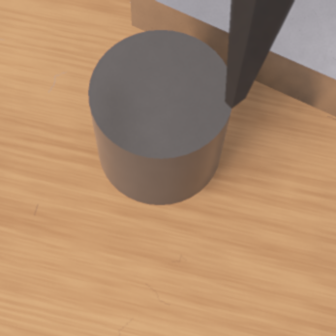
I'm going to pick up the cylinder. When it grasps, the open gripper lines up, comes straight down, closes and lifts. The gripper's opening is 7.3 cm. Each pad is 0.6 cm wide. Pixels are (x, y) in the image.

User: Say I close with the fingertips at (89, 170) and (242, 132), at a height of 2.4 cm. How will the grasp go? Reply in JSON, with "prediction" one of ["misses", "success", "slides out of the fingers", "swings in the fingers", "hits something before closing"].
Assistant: {"prediction": "success"}
